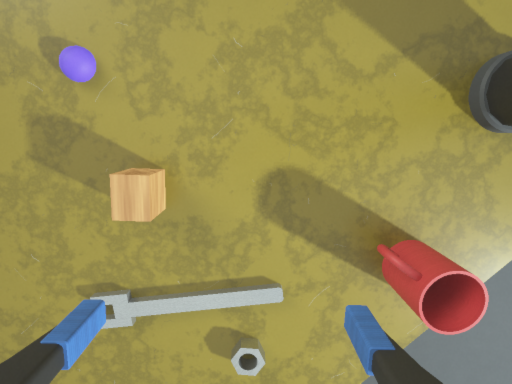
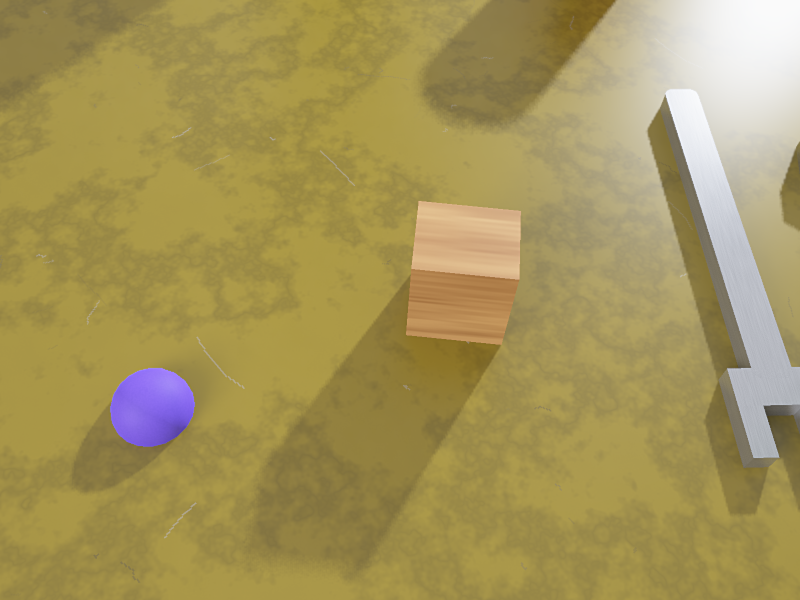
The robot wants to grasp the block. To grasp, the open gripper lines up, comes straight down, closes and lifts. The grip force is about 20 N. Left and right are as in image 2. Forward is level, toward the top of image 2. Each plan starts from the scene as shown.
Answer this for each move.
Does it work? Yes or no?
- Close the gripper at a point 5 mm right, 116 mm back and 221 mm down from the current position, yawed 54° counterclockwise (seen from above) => No
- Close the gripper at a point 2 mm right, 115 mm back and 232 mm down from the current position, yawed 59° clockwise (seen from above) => No
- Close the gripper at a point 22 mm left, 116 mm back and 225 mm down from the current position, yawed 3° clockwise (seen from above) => Yes
